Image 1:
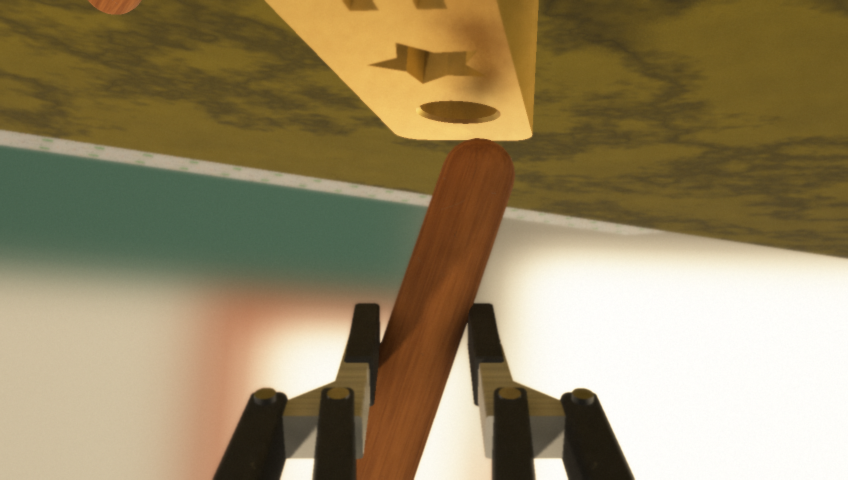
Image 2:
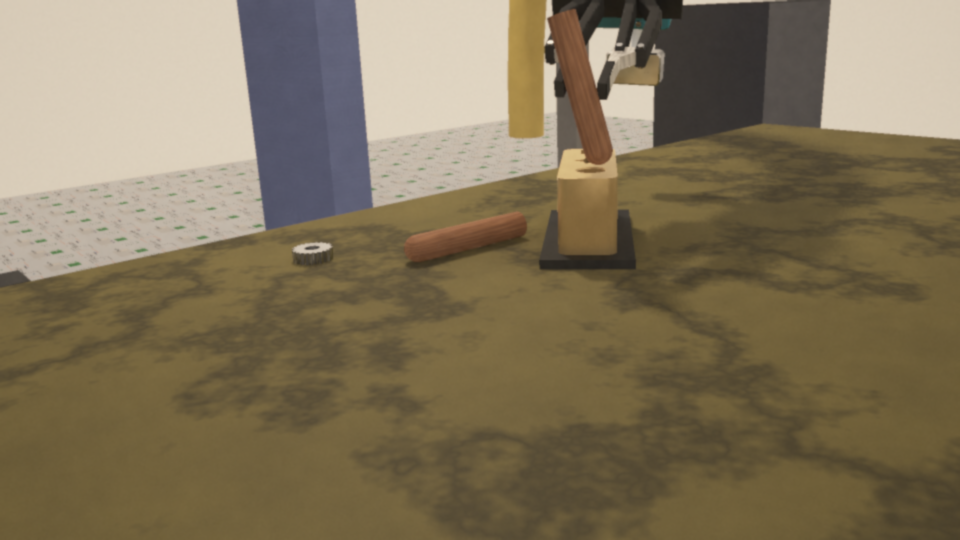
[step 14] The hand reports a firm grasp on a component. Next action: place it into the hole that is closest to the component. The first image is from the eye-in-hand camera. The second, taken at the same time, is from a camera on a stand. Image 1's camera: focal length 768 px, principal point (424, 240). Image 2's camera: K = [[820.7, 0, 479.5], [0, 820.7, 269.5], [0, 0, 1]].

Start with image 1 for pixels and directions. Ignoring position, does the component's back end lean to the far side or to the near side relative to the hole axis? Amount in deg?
near side, 1.5°
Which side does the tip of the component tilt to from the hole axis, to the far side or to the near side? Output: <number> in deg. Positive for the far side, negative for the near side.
1.5
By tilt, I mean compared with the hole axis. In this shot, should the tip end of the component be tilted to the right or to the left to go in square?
It should be tilted to the left.
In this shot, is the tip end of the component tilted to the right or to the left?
It's tilted to the right.
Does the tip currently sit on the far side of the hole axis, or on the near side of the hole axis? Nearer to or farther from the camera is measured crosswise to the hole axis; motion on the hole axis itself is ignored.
far side
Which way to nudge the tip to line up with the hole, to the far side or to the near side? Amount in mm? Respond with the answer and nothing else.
near side, 7.5 mm
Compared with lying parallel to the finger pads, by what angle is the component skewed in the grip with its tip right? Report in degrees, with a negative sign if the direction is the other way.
19.1
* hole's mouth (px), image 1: (458, 112)
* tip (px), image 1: (489, 141)
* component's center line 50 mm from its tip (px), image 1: (429, 316)
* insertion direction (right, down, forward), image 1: [0.06, -0.99, 0.10]
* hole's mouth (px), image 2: (591, 169)
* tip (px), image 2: (602, 164)
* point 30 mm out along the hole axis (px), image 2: (591, 127)
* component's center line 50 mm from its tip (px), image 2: (582, 93)
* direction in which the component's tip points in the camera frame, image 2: [0.29, 0.94, 0.19]
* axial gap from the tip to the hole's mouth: 5.5 mm
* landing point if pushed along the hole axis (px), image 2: (602, 172)
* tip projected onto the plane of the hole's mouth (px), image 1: (490, 121)
